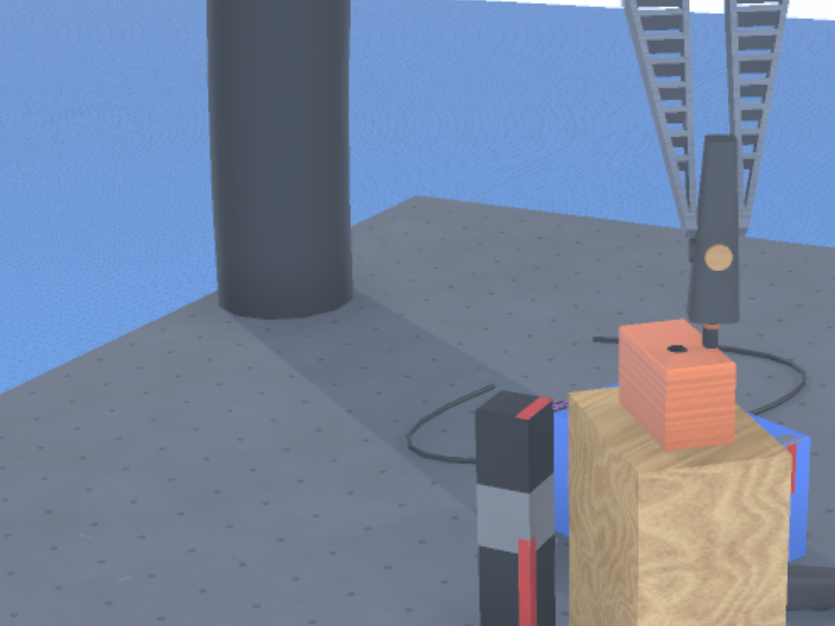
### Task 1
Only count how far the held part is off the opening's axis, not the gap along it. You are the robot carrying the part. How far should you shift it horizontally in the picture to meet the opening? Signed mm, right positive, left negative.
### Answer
-10 mm
